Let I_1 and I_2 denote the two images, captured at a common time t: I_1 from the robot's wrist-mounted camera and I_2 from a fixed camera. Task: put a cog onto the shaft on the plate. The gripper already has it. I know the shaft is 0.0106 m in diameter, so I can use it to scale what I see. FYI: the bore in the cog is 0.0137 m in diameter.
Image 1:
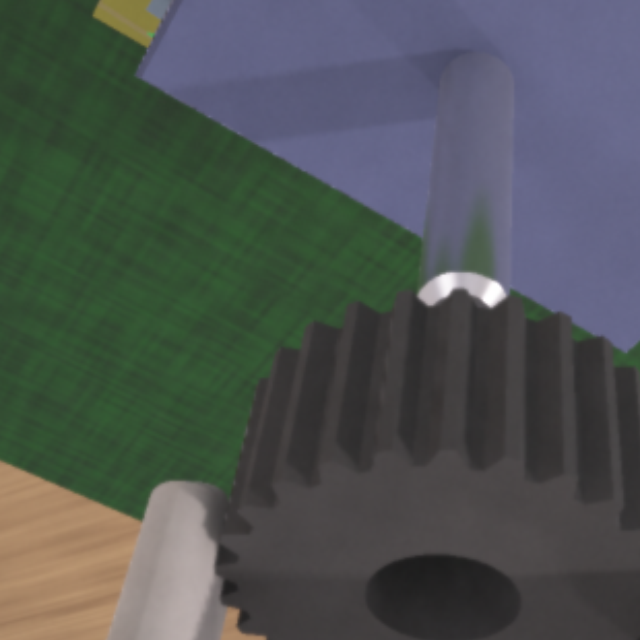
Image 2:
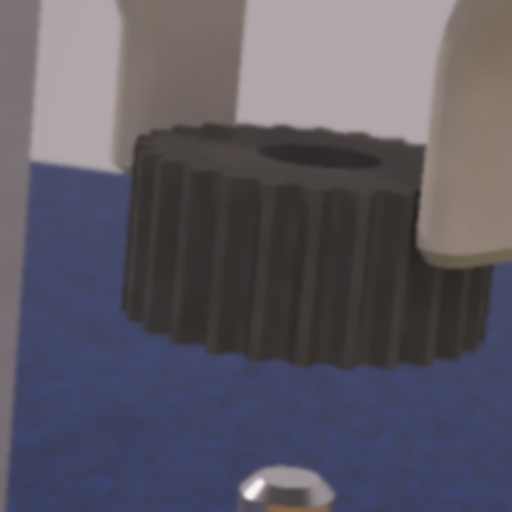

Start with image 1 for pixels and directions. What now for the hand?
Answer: It's lined up and straight, so slide it straight on.

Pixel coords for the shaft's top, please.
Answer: (461, 318)

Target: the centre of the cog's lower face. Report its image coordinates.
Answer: (453, 442)

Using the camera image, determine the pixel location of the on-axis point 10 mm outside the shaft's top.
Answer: (457, 383)

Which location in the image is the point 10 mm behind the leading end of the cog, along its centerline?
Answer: (447, 523)

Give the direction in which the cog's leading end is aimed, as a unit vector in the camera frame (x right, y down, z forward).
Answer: [0.07, -0.71, 0.70]

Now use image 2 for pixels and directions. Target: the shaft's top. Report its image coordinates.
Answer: (288, 477)

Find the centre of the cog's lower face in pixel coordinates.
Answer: (304, 320)

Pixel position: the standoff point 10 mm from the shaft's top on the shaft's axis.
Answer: (296, 391)

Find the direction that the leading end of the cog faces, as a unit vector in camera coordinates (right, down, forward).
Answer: [-0.11, 0.98, 0.18]

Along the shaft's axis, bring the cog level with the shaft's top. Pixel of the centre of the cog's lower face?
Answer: (289, 477)

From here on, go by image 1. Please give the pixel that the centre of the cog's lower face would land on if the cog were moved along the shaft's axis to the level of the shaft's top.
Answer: (461, 318)
